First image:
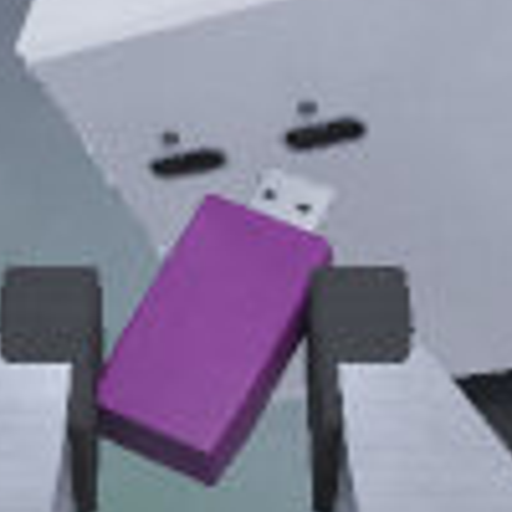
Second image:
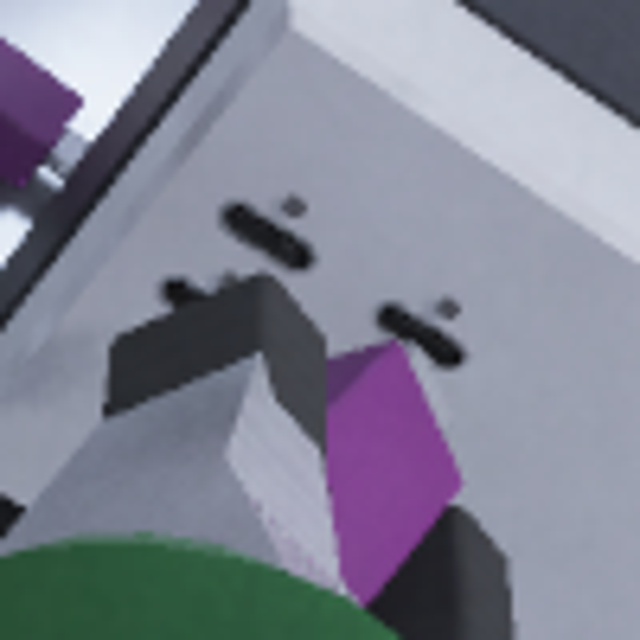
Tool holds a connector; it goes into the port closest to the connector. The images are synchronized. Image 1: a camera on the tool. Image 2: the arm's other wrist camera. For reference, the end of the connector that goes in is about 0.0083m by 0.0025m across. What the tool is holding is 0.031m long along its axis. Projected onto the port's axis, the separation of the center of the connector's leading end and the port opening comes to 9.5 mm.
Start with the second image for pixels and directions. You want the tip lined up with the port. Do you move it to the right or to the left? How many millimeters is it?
Left, 1.4 mm
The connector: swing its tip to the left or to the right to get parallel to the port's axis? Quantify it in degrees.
Left, 17°
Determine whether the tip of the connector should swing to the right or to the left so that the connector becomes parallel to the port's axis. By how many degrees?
Left, 17°
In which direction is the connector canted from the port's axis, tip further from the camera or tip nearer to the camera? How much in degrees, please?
Further, 9°
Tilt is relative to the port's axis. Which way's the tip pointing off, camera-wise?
Away from the camera.
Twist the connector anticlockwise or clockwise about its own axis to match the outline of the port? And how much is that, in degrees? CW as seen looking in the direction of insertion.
Anticlockwise, 26°
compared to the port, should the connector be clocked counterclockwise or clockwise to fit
counterclockwise
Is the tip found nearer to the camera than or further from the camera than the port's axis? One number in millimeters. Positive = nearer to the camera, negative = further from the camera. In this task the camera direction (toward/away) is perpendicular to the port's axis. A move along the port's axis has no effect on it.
2.5
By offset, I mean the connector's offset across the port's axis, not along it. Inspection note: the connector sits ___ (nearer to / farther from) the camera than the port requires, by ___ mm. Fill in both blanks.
Nearer to, 2.5 mm
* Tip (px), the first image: [301, 183]
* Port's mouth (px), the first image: [324, 134]
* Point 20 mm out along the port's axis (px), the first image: [296, 282]
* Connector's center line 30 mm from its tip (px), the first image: [159, 432]
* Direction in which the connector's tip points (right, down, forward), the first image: [0.45, -0.76, 0.47]
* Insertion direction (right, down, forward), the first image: [0.18, -0.74, 0.65]
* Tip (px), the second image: [426, 385]
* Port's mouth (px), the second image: [420, 336]
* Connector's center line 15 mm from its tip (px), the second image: [350, 467]
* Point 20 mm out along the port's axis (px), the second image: [387, 488]
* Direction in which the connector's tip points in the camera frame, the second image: [0.43, -0.39, 0.82]
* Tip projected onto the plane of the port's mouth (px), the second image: [440, 317]
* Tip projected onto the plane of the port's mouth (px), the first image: [314, 115]
